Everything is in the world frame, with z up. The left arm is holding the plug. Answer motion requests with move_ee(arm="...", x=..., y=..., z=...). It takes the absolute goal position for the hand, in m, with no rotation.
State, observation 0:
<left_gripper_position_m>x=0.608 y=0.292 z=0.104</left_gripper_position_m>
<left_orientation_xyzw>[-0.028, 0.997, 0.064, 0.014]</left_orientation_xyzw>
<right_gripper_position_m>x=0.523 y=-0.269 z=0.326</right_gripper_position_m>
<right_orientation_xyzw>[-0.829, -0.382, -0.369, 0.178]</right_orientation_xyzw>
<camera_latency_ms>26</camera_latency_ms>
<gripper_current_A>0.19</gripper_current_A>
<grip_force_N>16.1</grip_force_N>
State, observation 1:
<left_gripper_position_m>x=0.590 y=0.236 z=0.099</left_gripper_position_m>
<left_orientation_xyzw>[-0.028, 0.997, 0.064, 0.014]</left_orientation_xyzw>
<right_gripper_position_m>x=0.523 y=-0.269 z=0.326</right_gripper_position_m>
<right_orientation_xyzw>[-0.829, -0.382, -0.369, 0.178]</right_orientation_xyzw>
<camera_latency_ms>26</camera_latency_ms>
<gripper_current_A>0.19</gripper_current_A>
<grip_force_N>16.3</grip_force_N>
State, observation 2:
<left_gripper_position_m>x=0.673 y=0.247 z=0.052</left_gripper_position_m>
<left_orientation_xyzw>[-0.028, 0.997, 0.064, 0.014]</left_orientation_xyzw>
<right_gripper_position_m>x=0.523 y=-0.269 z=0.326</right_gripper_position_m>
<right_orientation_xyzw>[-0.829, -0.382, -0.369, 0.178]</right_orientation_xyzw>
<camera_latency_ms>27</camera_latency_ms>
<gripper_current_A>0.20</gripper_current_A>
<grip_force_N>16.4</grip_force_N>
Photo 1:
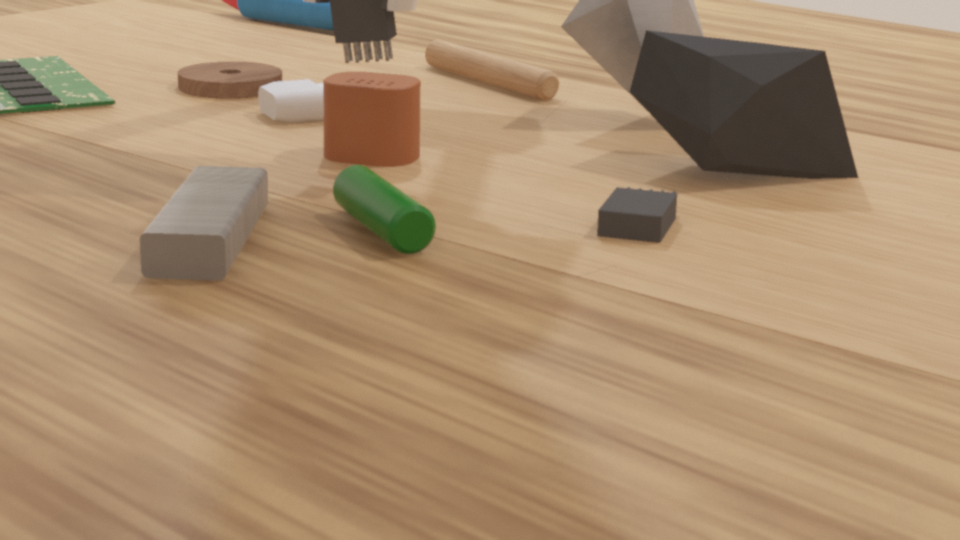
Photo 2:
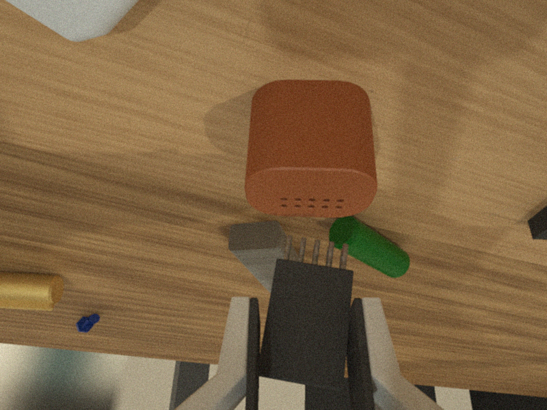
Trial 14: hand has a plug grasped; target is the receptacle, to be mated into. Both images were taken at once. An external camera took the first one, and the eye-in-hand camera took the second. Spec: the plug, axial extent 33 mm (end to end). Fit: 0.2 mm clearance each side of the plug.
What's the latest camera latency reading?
27 ms
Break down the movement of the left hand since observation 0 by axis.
x=0.065 y=-0.045 z=-0.052
